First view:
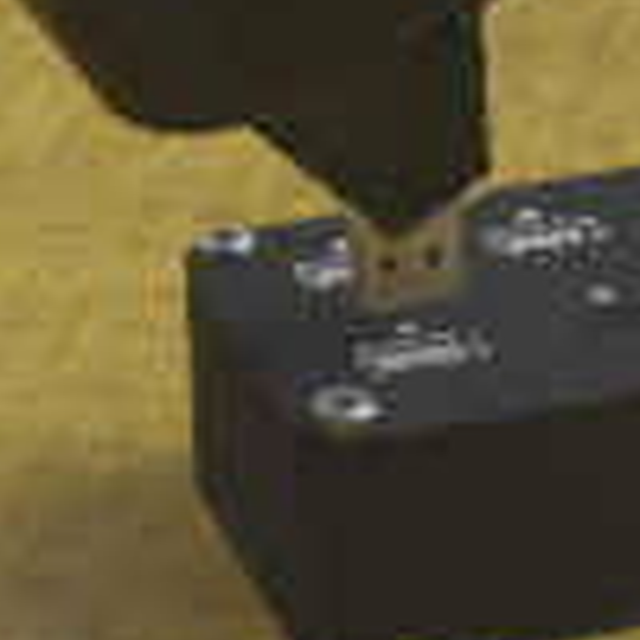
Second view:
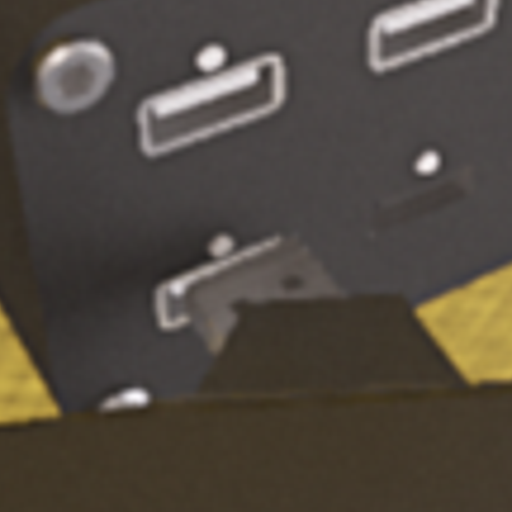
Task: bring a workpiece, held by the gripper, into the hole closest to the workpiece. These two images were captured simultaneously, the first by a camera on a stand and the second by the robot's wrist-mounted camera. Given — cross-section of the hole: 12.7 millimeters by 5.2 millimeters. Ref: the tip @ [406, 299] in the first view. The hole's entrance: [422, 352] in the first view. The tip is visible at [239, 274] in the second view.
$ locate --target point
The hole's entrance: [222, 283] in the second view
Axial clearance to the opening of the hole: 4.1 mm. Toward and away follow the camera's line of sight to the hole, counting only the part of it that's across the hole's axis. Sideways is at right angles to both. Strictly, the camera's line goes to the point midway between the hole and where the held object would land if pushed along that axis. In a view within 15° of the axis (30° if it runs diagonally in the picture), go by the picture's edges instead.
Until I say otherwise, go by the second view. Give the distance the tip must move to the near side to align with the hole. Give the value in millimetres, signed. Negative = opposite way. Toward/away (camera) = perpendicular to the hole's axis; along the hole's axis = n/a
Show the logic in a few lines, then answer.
The second view: tip at [239, 274], hole at [222, 283]
The first view: tip at [406, 299], hole at [422, 352]
Let g be the gap along the axis, d the offset away from the second view's camera, and s the offset to the right in the second view
s ≈ 1.9 mm
In the second view it looks 0.3 mm out along the axis: 0.79 g + 0.61 d = 0.3
In the first view it looks 5.8 mm out along the axis: 0.89 g - 0.34 d + 0.3 s = 5.8
Solving: g = 4.1 mm, d = -4.8 mm
=> -4.8
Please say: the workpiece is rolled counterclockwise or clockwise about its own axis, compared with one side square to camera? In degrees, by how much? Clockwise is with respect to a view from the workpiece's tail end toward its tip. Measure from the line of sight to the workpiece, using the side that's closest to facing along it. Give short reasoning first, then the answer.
Across its tip, its midline runs from [183, 299] to [295, 249]
Square to the camera, that would run from [189, 313] to [290, 235]
So it's rolled about 20° clockwise
=> 20° clockwise
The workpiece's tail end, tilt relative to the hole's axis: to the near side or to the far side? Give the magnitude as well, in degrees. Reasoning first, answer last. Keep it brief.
If it were straight, the workpiece would be seen about 52° from end-on
It's seen about 50° from end-on
Its tail end leans 52 - 50 = 2° to the near side, so its tip points to the far side
=> 2° to the near side
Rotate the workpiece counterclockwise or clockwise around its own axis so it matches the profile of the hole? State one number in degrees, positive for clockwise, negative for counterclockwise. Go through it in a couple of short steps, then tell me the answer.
Across its tip, its midline runs from [183, 299] to [295, 249]
Matched to the hole, that would run from [182, 297] to [295, 251]
So it's rolled about 3° counterclockwise
=> +3
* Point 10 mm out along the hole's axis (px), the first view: [421, 270]
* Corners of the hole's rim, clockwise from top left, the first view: [360, 351], [468, 333], [485, 353], [375, 372]
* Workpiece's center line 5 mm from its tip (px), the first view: [404, 258]
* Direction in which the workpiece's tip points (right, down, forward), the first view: [0.06, 0.91, 0.41]
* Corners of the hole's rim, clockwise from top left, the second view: [162, 289], [278, 242], [279, 278], [166, 325]
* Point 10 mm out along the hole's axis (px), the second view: [272, 351]
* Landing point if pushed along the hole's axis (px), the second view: [219, 247]
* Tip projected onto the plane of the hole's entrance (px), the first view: [406, 332]
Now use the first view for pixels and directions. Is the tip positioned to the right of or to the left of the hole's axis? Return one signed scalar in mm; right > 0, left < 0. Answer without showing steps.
-1.7
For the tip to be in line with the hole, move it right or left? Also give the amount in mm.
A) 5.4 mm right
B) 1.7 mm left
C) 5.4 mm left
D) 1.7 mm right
D
